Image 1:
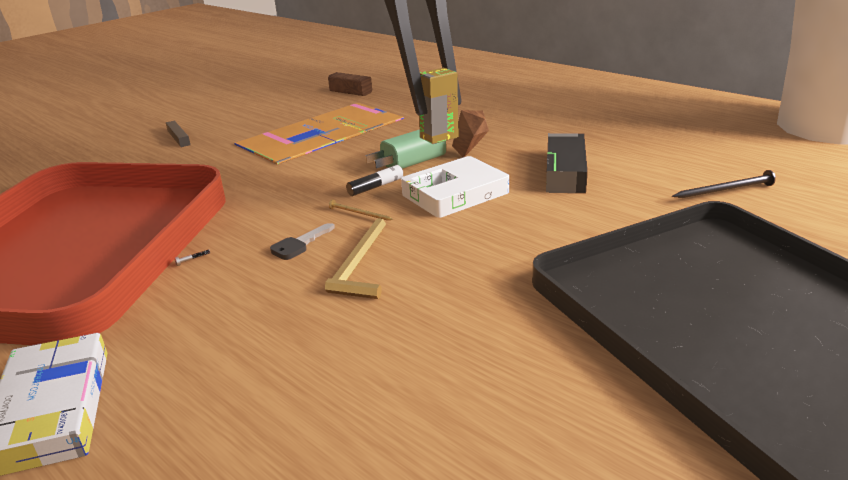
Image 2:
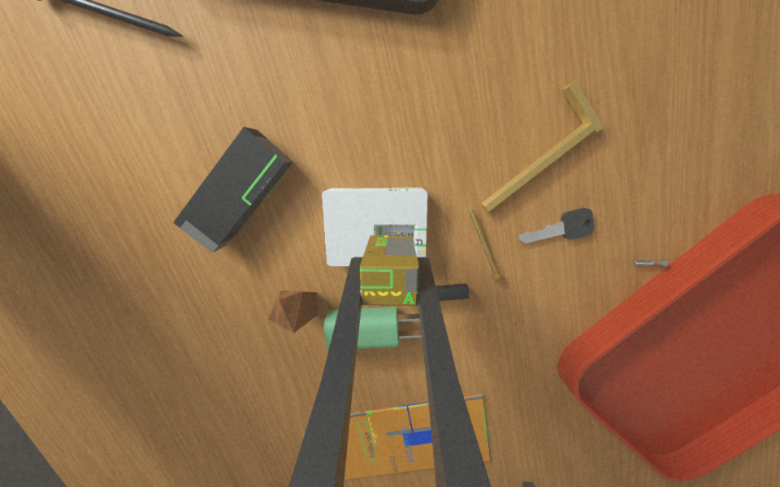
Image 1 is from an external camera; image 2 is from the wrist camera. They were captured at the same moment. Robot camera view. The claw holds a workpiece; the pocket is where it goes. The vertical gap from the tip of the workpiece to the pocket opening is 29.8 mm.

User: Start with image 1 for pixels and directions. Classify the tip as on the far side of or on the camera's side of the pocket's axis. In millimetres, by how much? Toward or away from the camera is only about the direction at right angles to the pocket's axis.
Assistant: Camera's side, 2 mm

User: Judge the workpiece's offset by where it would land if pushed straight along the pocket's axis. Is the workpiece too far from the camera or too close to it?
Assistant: Too close to the camera, by 2 mm.

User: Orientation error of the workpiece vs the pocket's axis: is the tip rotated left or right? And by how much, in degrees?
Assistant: Left, 1°

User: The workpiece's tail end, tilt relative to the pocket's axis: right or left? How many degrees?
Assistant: Right, 1°
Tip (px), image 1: (439, 138)
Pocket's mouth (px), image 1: (435, 177)
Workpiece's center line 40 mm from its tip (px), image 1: (437, 79)
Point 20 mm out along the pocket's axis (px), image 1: (433, 151)
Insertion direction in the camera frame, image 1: [0.05, 0.87, 0.49]
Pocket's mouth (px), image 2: (395, 240)
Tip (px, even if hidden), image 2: (391, 249)
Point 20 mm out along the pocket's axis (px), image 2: (395, 250)
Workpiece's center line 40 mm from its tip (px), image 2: (389, 281)
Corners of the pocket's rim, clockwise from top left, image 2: (375, 226), (415, 226), (414, 254), (376, 254)
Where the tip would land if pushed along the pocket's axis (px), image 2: (391, 235)
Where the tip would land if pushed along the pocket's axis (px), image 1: (440, 178)
